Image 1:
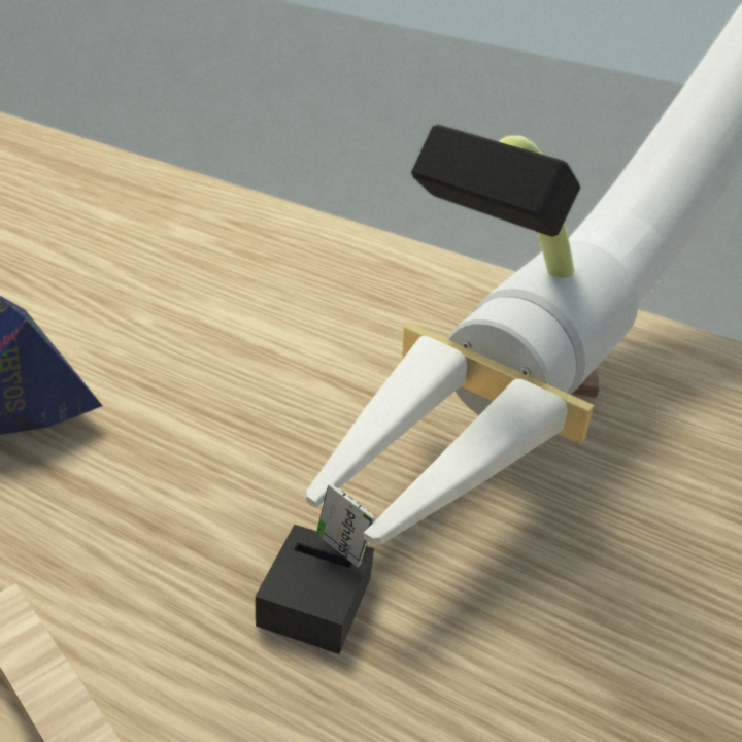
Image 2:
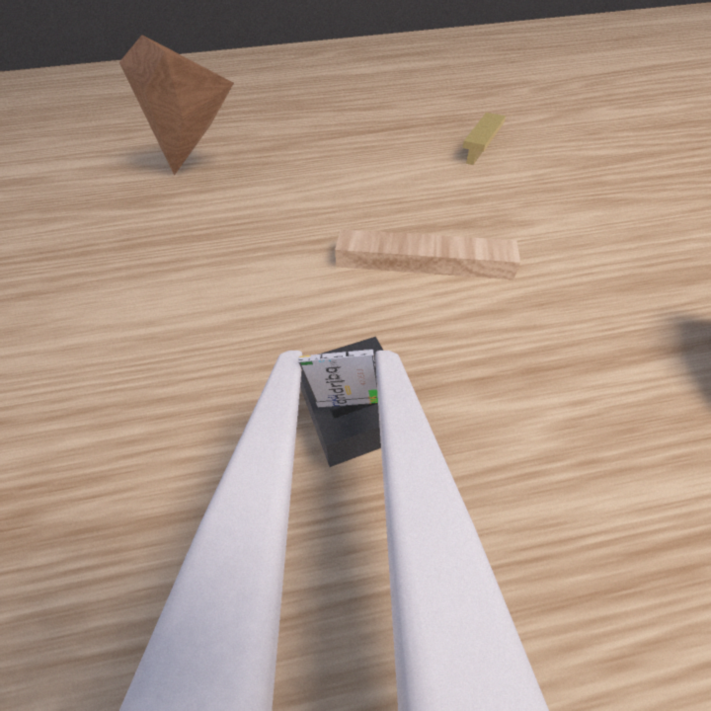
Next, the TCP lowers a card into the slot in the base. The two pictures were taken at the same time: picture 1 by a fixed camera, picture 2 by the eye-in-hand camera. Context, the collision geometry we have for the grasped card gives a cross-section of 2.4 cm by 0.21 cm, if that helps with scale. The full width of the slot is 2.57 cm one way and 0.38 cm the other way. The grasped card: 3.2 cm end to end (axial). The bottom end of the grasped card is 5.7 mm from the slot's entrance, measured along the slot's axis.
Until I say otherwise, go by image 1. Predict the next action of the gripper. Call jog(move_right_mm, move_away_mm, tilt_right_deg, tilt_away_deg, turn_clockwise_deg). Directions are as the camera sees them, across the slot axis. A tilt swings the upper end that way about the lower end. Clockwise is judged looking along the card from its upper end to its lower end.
jog(-6.1, 1.0, -7, 2, -20)
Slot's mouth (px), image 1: (323, 555)
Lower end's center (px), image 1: (337, 549)
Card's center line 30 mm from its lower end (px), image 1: (350, 503)
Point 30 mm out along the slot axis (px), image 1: (326, 507)
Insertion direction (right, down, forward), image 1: [-0.08, 0.80, 0.60]
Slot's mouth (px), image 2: (362, 403)
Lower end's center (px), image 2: (349, 402)
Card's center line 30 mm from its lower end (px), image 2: (336, 358)
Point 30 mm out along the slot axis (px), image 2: (363, 357)
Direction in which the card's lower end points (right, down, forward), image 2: [0.15, 0.57, 0.81]
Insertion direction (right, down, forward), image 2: [0.03, 0.61, 0.79]
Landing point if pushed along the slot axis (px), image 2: (349, 410)
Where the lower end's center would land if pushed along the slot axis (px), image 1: (337, 557)

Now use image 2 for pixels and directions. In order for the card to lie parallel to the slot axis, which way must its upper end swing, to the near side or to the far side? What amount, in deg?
Far side, 3 degrees
